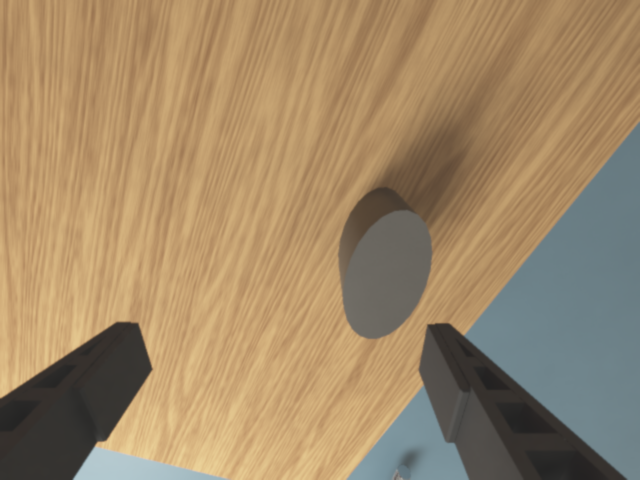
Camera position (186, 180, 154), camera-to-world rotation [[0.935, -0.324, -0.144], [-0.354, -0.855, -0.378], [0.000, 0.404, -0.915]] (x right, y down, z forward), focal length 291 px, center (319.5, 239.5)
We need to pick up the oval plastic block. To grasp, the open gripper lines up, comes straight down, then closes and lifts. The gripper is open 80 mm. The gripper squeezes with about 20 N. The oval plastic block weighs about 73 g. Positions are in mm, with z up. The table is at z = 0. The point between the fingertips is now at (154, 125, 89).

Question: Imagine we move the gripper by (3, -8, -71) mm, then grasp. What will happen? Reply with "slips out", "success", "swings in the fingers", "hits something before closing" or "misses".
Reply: hits something before closing

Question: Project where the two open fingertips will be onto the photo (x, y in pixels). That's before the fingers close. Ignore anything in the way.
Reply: (235, 255) and (387, 256)

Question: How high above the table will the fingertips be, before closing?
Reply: 18 mm

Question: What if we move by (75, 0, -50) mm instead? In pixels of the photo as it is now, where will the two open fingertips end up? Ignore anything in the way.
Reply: (369, 206) and (563, 207)

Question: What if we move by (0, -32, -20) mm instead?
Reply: (221, 368) and (424, 369)

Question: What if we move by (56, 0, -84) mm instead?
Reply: (324, 199) and (476, 200)

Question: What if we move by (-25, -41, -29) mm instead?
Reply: (186, 379) and (365, 379)
